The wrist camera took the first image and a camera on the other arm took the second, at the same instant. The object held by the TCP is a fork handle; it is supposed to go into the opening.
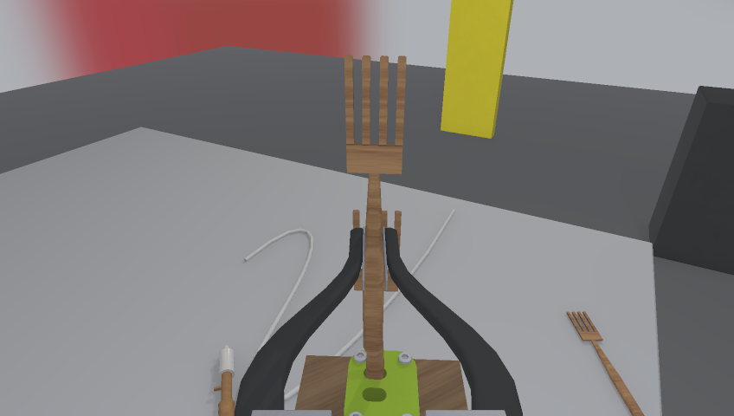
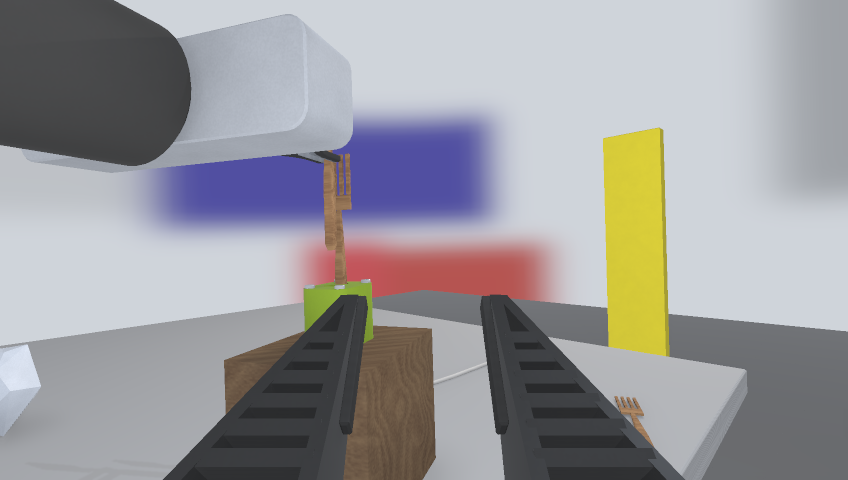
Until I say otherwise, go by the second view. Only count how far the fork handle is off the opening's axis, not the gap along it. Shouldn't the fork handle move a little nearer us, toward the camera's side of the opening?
Yes
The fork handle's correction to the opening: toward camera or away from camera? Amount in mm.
Toward camera, 3 mm.
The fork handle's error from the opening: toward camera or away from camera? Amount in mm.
Away from camera, 3 mm.
